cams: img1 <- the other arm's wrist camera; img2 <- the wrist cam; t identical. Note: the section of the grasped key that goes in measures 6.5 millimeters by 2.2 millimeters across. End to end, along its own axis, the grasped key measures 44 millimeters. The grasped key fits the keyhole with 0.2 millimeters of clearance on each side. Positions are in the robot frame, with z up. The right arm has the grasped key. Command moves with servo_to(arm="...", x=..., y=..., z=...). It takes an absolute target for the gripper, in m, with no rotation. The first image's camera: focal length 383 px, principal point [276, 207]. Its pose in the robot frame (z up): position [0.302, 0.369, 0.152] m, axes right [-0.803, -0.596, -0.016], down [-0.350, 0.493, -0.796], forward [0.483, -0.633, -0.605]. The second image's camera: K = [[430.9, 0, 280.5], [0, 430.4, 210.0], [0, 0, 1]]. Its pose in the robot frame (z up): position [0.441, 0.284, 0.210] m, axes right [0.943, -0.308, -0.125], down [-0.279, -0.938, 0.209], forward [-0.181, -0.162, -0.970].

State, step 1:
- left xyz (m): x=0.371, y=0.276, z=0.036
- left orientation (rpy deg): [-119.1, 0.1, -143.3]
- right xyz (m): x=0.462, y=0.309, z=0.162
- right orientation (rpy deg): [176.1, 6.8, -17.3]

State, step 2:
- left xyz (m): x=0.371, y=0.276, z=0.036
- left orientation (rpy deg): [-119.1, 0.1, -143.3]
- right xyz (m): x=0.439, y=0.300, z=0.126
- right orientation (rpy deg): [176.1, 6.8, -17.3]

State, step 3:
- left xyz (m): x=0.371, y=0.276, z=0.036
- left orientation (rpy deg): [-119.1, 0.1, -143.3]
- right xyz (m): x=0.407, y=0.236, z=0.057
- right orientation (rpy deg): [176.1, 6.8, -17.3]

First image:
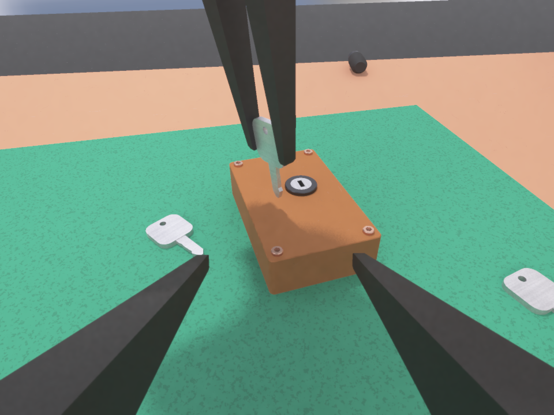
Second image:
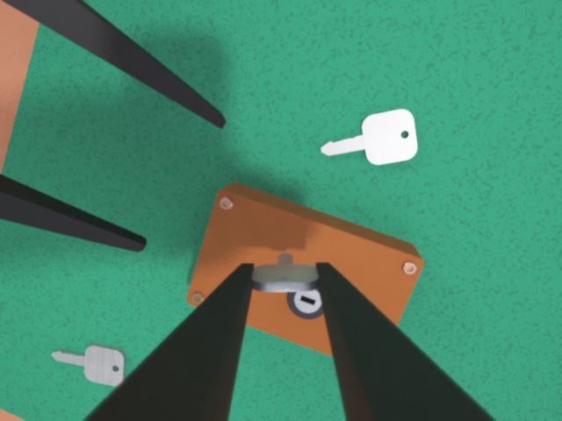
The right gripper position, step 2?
x=0.439, y=0.300, z=0.126
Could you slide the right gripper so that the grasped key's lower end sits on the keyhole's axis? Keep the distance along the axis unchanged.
servo_to(arm="right", x=0.409, y=0.211, z=0.057)
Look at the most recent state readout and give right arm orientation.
[176.1, 6.8, -17.3]
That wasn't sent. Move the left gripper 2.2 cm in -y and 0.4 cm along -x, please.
servo_to(arm="left", x=0.367, y=0.254, z=0.036)
